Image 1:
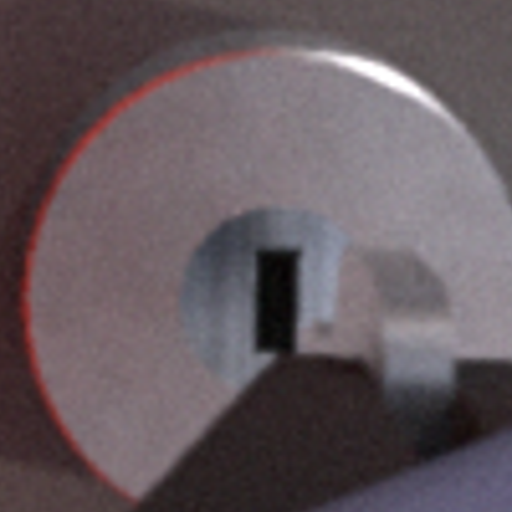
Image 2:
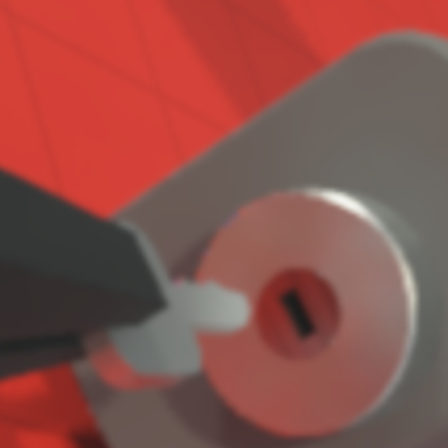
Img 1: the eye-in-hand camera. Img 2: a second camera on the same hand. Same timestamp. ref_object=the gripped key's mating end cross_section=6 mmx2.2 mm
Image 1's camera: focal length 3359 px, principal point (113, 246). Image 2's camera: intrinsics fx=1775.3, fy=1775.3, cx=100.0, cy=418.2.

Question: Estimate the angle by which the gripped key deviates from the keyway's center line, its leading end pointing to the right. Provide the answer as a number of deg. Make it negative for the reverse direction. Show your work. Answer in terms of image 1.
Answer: Leading end at (318, 342)
10 mm back along its center line: (340, 378)
If it were straight, that would be at (335, 382)
The difference has a component of 5.2 px to the right
At about 18.42 px/mm, that's 5.2 / 18.42 = 0.3 mm
Its back end leans asin(0.3 / 10) = 2° that way, so its leading end points to the left
So: -2
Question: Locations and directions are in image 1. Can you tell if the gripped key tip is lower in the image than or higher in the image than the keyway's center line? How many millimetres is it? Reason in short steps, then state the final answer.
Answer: Leading end at (318, 342), keyway at (276, 300)
Gap along the axis ≈ 17.0 mm
Pushed straight in, it lands at (292, 283)
Its miss has a component of 17.1 px toward the top of the picture
Scale that way ≈ 15.79 px/mm
Offset = 17.1 / 15.79 = 1.1 mm
So: higher, 1.1 mm
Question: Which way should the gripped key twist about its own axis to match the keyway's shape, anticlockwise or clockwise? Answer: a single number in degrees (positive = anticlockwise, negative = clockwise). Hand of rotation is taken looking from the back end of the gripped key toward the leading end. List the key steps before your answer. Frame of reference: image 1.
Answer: Across its leading end, its midline runs from (299, 342) to (337, 343)
Matched to the keyway, that would run from (299, 342) to (337, 342)
So it's rolled about 1° clockwise
So: 1
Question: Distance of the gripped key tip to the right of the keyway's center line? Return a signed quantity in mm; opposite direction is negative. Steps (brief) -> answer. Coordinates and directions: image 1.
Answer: Leading end at (318, 342), keyway at (276, 300)
Gap along the axis ≈ 17.0 mm
Pushed straight in, it lands at (292, 283)
Its miss has a component of 16.3 px to the right
Scale that way ≈ 16.08 px/mm
Offset = 16.3 / 16.08 = 1.0 mm
So: 1.0
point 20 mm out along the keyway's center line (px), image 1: (304, 373)
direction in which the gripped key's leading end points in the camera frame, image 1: [-0.06, -0.16, 0.98]
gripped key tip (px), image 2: (239, 306)
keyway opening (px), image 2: (297, 314)
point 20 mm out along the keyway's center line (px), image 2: (225, 318)
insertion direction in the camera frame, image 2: [0.52, -0.08, 0.85]
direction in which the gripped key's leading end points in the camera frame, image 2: [0.51, -0.04, 0.86]
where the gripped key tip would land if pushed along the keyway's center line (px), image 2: (300, 302)
